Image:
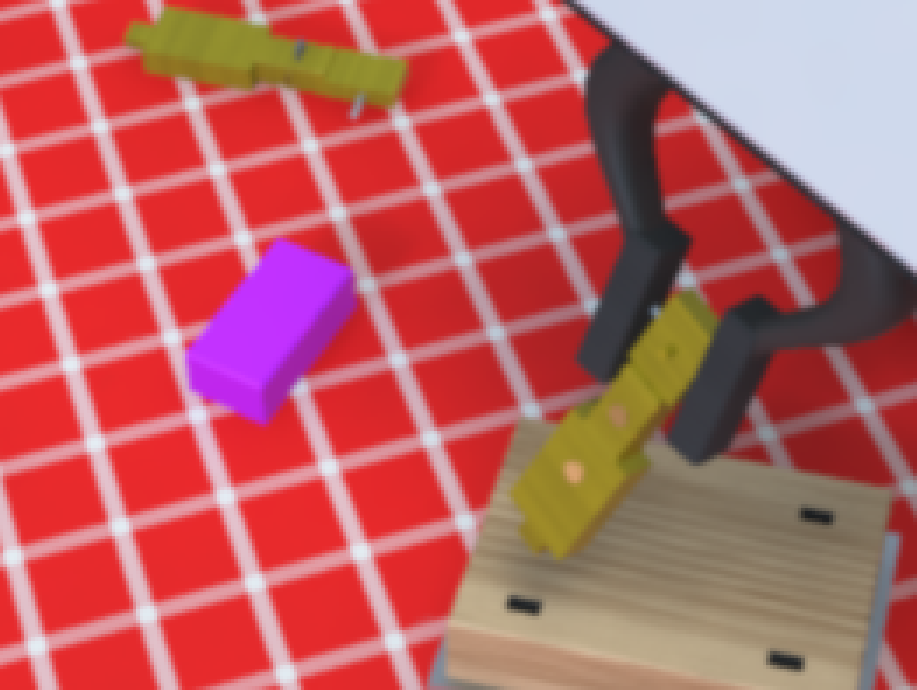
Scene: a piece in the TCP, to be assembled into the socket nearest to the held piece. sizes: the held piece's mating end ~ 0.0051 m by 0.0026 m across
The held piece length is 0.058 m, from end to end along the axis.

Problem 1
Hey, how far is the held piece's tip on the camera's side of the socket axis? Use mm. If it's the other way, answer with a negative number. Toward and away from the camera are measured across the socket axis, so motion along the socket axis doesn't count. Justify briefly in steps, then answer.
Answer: Tip at (531, 540), socket at (524, 605)
Gap along the axis ≈ 17.6 mm
Pushed straight in, it lands at (527, 616)
Its miss has a component of 10.1 px toward the camera
Scale that way ≈ 4.66 px/mm
Offset = 10.1 / 4.66 = 2.2 mm
So: 2.2
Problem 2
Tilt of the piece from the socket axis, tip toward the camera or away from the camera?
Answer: away
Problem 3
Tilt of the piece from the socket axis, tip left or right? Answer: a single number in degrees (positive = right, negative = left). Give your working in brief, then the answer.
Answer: Tip at (531, 540)
50 mm back along its center line: (677, 352)
If it were straight, that would be at (545, 303)
The difference has a component of 134.8 px right
At about 6.88 px/mm, that's 134.8 / 6.88 = 19.6 mm
Its back end leans asin(19.6 / 50) = 23° that way, so its tip points left
So: -23
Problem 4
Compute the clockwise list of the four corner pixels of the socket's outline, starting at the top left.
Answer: (510, 595), (542, 602), (538, 615), (505, 608)
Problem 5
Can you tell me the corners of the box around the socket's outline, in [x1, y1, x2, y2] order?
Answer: [505, 595, 542, 615]
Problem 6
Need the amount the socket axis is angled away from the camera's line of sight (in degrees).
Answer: 42°
